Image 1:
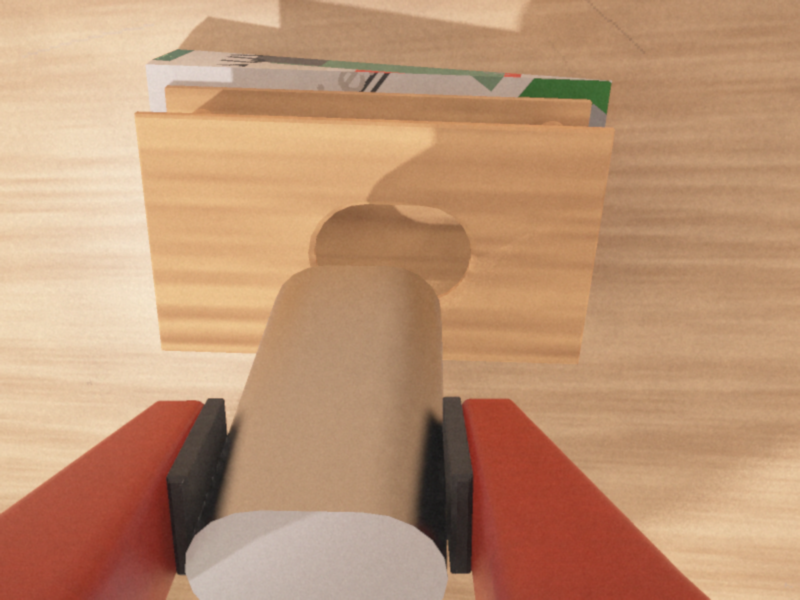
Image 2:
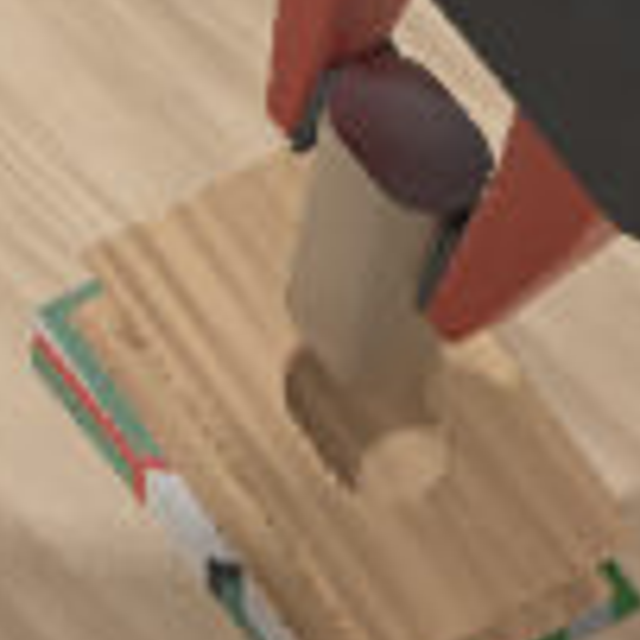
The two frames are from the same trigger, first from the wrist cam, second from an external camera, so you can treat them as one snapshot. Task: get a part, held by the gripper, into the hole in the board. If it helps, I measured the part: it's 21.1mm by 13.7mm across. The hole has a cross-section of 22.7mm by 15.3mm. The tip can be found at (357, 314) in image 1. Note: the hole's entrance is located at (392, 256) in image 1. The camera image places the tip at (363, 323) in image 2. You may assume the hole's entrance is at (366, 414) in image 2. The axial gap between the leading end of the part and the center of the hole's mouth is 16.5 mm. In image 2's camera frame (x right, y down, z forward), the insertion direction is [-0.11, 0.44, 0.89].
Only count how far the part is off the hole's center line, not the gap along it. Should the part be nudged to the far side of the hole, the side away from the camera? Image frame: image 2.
No

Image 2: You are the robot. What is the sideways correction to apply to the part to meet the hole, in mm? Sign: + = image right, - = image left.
+3.6 mm

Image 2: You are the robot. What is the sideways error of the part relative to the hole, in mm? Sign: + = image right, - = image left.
-3.6 mm

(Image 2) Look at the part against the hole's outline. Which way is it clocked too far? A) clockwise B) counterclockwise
B

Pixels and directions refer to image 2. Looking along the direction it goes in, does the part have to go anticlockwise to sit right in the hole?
No

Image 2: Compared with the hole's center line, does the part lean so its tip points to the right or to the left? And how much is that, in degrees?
Right, 2°

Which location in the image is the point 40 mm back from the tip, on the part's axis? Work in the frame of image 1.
(319, 553)

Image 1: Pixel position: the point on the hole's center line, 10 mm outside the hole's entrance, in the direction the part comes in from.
(391, 287)

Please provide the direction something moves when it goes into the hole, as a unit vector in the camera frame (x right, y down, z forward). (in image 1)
[0.01, -0.46, 0.89]

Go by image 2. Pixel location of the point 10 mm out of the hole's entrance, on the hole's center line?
(379, 375)

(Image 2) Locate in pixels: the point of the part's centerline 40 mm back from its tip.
(406, 144)

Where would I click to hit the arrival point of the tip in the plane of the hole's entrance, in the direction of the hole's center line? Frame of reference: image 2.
(342, 389)

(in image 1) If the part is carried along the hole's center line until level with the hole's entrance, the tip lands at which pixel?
(363, 260)

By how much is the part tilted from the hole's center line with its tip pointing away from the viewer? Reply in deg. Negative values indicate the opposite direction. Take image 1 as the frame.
-1

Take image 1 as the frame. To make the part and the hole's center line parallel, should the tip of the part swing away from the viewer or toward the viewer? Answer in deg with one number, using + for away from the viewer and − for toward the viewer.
+1
